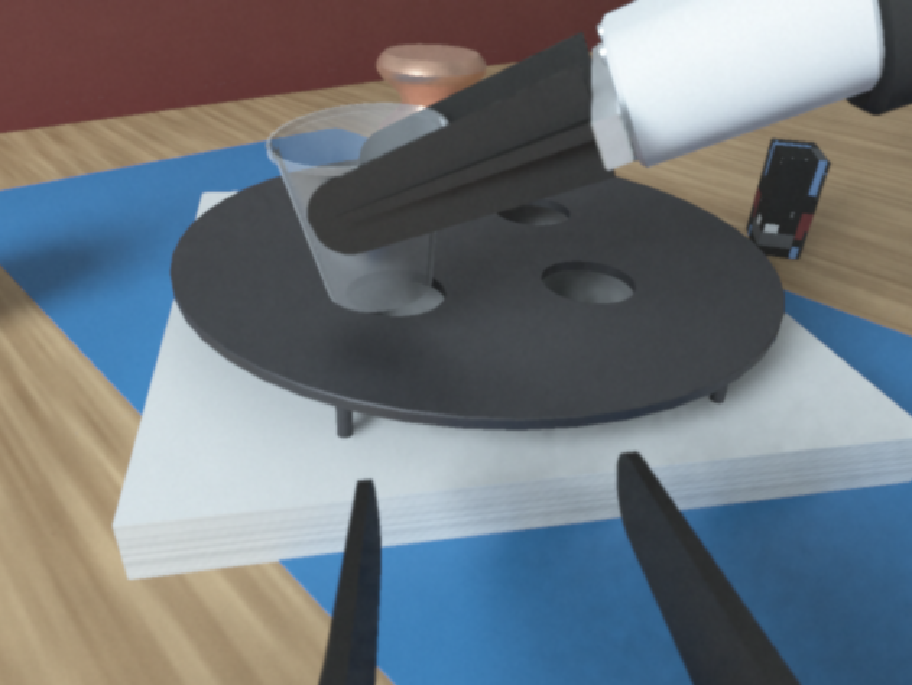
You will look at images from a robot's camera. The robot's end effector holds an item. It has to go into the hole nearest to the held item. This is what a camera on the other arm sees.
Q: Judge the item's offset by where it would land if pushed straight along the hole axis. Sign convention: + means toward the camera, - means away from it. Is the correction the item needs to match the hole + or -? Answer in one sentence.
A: The correction is -.
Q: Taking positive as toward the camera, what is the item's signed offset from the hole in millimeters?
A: +22 mm
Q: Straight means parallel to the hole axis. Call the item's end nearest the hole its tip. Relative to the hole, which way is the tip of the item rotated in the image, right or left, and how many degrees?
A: Right, 6 degrees
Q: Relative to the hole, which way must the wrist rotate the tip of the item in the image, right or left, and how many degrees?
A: Left, 6 degrees
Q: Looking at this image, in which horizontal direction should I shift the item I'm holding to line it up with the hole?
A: To the right.
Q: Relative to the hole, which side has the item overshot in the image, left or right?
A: Left
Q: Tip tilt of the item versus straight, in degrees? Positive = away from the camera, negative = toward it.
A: +4°
